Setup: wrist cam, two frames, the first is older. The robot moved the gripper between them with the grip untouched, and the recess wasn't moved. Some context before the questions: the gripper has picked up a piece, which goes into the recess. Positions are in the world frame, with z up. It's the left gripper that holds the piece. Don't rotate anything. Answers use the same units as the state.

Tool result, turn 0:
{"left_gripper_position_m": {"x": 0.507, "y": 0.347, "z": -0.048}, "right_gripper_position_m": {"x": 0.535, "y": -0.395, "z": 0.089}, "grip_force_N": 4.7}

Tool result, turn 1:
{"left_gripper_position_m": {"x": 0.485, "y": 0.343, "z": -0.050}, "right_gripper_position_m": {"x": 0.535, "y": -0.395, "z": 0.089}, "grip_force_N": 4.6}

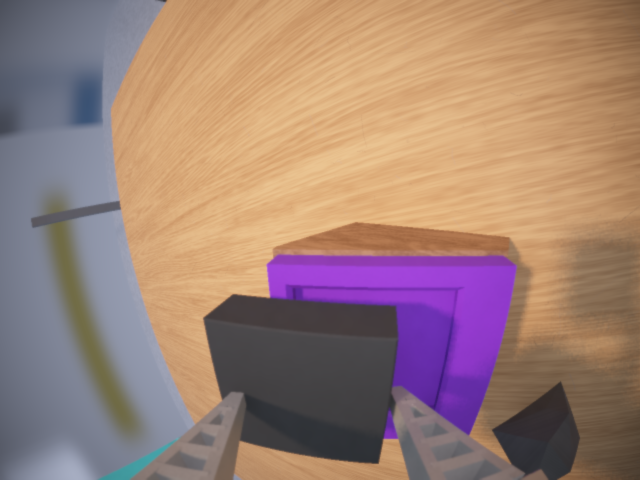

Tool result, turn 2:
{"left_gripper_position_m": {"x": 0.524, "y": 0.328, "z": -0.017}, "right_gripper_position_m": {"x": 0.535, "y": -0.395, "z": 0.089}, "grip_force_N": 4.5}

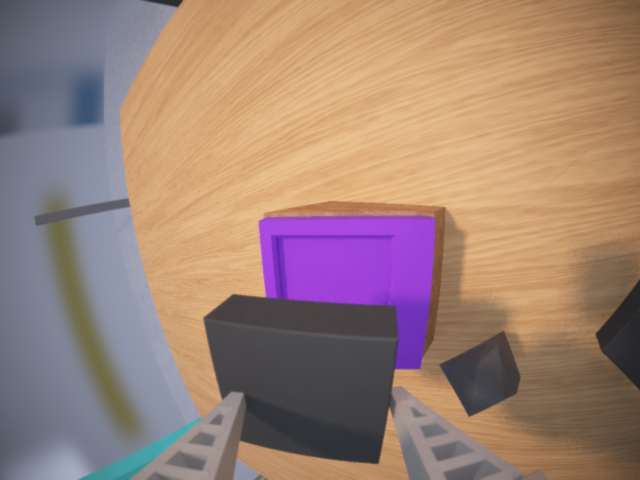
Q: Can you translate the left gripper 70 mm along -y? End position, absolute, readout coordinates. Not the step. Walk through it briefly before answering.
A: Now at {"x": 0.524, "y": 0.328, "z": -0.017}
Move by {"x": 0.000, "y": -0.070, "z": 0.000}
x: 0.524 + 0.000 = 0.524
y: 0.328 - 0.070 = 0.258
z: -0.017 + 0.000 = -0.017
So: {"x": 0.524, "y": 0.258, "z": -0.017}
